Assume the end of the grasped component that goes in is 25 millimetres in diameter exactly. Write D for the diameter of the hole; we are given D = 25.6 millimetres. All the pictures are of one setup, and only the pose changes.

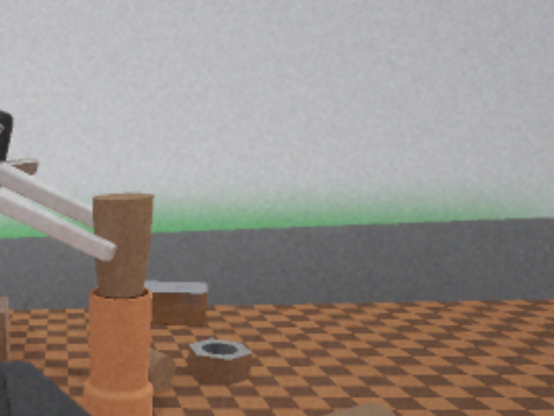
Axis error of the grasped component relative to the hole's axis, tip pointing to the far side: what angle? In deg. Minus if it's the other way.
0
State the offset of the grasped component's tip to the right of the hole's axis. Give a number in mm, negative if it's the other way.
0.0
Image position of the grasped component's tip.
[120, 291]
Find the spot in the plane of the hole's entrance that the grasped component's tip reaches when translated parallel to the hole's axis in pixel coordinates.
[120, 292]

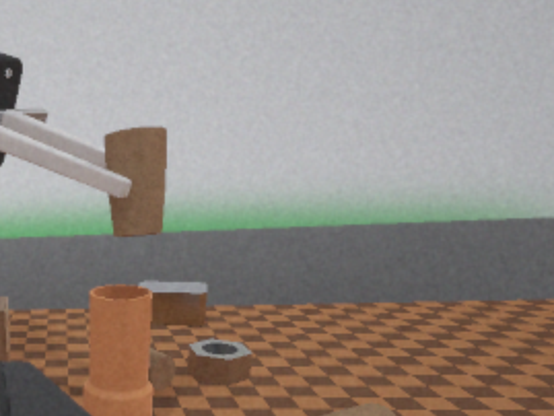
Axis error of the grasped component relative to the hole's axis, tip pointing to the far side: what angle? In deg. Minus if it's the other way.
-11
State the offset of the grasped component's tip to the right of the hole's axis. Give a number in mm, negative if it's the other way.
+6.8
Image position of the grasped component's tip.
[137, 235]
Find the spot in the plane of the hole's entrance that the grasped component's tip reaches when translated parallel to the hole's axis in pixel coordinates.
[135, 293]

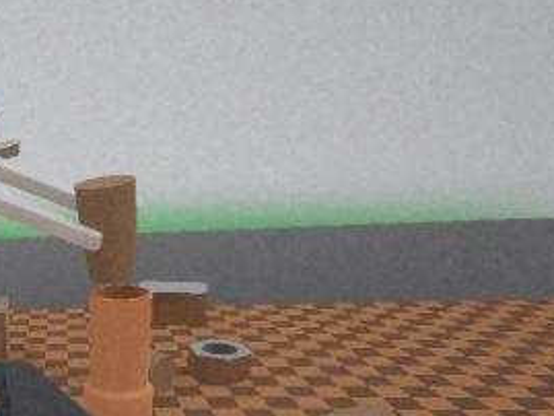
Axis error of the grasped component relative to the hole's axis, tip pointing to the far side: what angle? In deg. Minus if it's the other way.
+6
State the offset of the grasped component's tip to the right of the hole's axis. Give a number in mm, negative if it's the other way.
-3.8
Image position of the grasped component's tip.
[112, 275]
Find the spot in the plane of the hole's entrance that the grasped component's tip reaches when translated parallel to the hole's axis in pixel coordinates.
[112, 291]

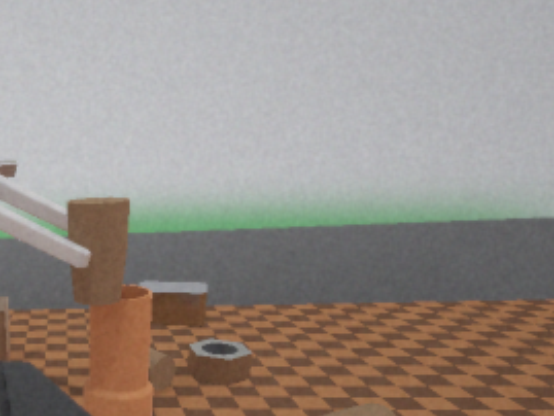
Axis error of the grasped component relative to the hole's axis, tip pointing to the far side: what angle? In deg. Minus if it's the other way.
-1
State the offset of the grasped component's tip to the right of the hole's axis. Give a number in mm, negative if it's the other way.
-10.4
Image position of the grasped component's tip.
[97, 299]
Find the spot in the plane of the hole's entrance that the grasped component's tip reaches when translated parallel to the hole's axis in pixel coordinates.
[97, 300]
